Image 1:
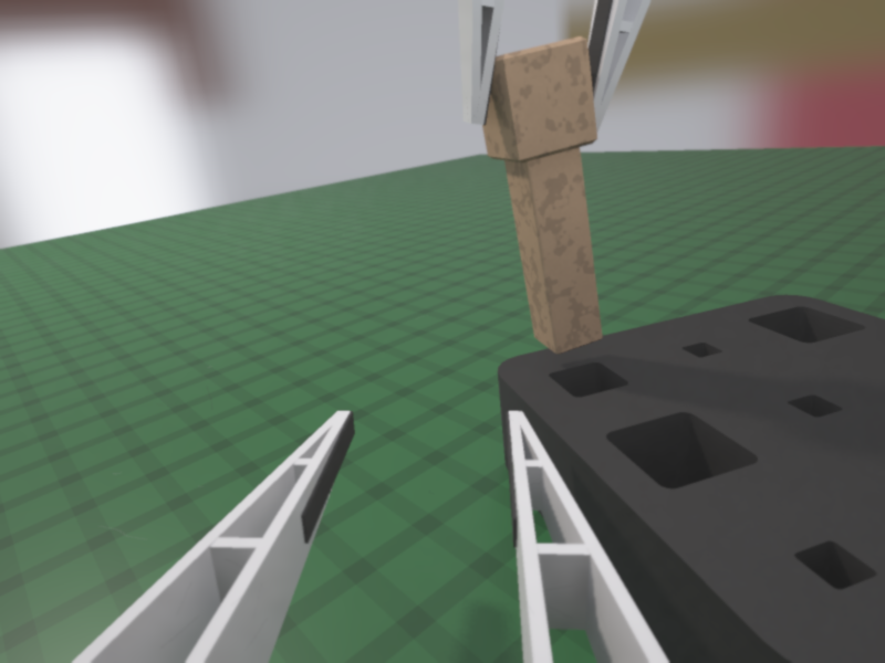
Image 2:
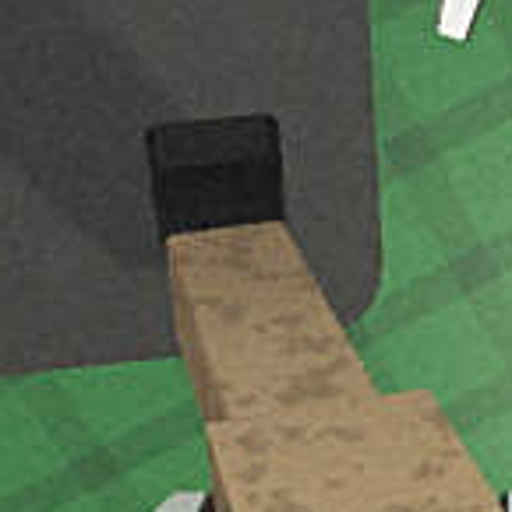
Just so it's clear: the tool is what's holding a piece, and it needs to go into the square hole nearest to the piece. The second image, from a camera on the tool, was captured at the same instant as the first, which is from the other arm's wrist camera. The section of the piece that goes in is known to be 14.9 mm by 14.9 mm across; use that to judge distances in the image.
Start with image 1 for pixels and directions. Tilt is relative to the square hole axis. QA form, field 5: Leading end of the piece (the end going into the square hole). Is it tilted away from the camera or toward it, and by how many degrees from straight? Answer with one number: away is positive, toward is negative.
3°
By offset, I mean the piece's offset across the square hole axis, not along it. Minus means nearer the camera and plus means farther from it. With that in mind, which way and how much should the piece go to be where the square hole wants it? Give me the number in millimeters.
-9 mm
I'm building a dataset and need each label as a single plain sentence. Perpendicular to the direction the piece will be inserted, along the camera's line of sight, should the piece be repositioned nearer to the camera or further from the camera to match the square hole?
It should be repositioned nearer to the camera.
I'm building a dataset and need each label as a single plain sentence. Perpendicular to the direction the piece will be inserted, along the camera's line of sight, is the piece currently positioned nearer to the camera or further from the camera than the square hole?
It is positioned further from the camera.
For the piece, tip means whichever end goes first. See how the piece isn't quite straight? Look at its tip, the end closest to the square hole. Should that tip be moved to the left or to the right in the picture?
Left
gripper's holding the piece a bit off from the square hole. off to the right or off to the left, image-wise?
to the left
